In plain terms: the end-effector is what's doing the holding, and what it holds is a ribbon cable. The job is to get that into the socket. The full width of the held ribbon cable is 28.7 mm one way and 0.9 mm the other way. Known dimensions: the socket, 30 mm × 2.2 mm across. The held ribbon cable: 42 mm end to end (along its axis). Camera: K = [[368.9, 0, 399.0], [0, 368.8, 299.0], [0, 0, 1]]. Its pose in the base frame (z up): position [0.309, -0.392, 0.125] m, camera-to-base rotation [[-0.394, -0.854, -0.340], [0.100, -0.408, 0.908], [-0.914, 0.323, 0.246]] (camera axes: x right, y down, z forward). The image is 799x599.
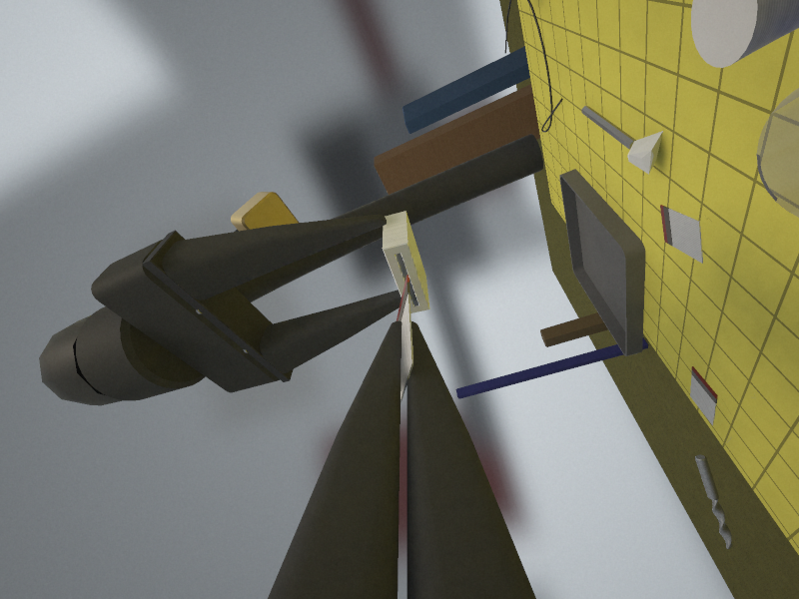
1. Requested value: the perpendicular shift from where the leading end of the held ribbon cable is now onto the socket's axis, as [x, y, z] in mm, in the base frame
[3.3, -1.4, -4.5]
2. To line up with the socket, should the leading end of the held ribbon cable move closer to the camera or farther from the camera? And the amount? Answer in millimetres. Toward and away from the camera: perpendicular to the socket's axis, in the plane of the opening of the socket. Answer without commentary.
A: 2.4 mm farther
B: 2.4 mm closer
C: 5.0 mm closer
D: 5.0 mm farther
C
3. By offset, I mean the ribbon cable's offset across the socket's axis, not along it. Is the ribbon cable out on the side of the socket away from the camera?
Yes
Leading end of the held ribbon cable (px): [401, 301]
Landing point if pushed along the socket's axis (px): [401, 291]
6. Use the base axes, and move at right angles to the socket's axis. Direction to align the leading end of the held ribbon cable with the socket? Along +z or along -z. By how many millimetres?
-z, 4.5 mm
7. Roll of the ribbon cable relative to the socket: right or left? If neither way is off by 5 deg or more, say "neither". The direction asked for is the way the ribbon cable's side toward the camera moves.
Right
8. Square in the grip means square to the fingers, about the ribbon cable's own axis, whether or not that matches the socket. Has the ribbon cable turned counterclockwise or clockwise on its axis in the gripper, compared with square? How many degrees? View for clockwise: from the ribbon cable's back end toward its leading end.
Clockwise, 8 deg
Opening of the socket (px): [407, 282]
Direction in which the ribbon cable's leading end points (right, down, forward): [-0.02, -0.70, 0.71]
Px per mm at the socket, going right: 2.4
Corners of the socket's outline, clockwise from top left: [395, 254], [400, 253], [419, 305], [414, 306]
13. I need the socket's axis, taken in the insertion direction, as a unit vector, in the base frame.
[0.35, 0.94, -0.03]
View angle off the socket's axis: 41 deg
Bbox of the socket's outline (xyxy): [395, 253, 419, 306]
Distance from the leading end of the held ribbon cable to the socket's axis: 5.7 mm
